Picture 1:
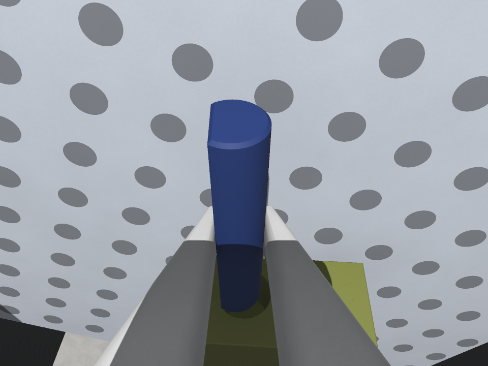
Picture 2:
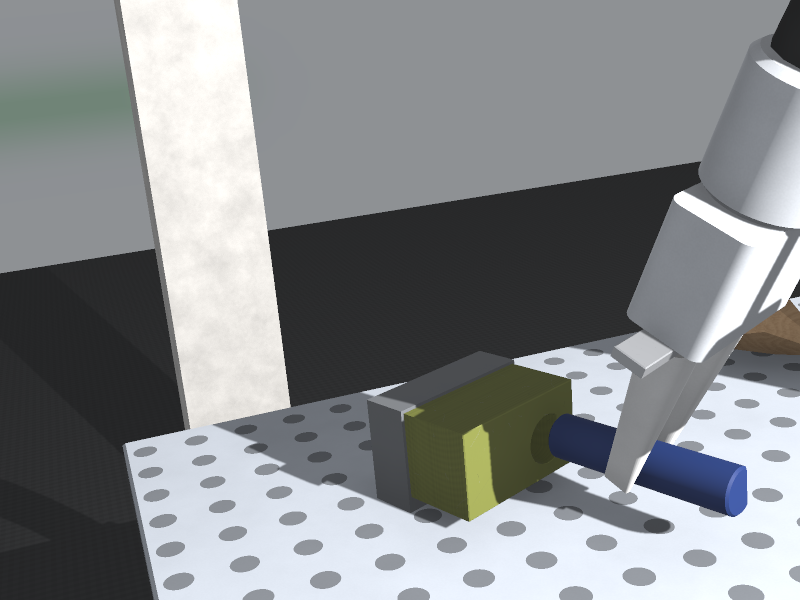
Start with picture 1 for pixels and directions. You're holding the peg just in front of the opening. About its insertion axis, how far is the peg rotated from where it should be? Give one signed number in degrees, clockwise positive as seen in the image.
-4°
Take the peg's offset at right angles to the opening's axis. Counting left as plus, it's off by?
4.1 mm
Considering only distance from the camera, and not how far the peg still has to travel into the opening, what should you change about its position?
Move it farther from the camera
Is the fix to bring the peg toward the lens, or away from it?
Away from the lens, 2.4 mm.
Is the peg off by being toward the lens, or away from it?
Toward the lens, 2.4 mm.
